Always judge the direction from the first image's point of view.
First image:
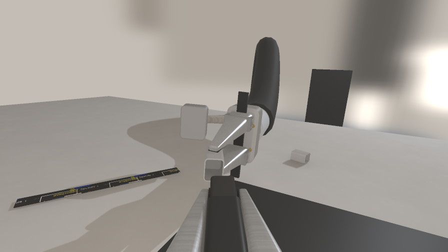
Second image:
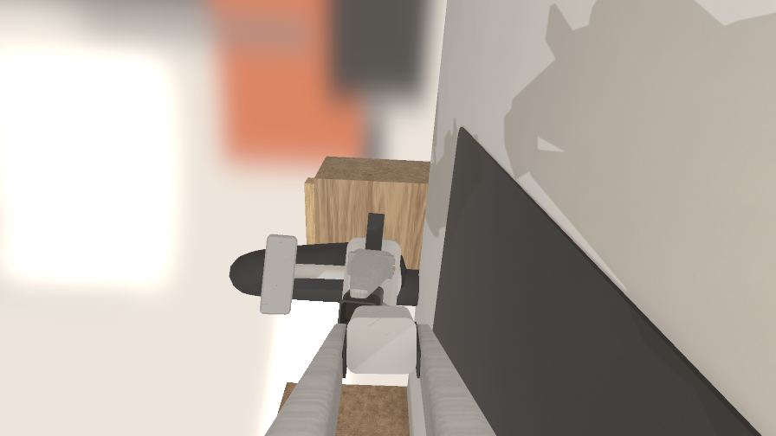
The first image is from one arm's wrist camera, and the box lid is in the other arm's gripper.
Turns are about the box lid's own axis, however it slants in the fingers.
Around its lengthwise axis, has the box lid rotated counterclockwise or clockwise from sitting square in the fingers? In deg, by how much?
0°

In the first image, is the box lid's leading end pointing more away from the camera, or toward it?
Toward
